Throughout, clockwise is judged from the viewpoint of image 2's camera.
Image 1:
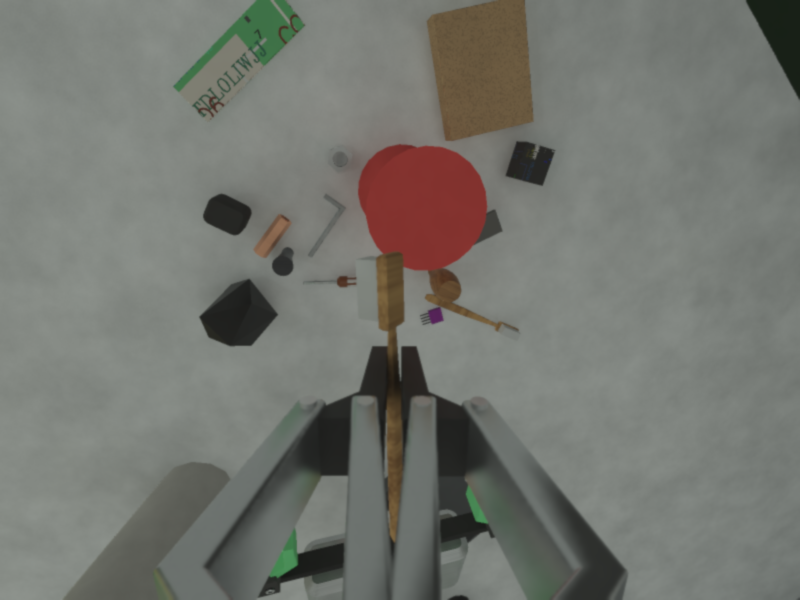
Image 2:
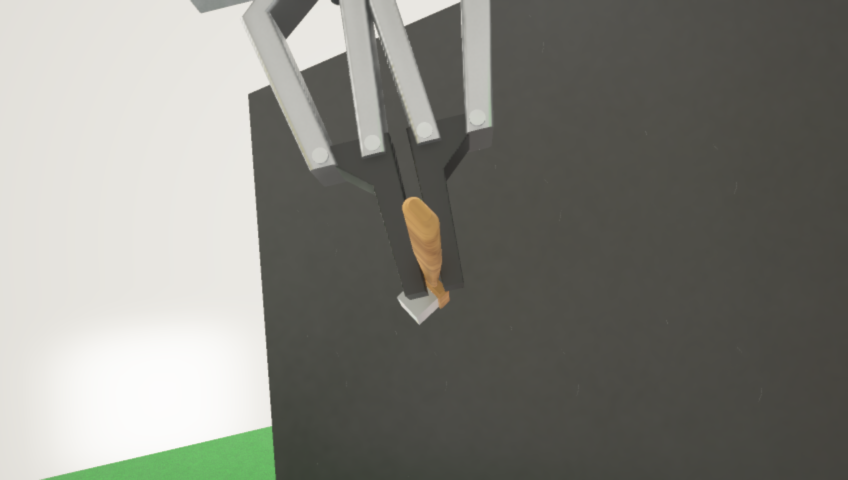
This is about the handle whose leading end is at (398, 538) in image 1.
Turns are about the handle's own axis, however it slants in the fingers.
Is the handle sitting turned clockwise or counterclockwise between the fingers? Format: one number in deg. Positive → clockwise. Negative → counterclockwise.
-30.4

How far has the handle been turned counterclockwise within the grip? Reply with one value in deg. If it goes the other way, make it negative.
30.4

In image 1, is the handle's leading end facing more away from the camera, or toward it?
away
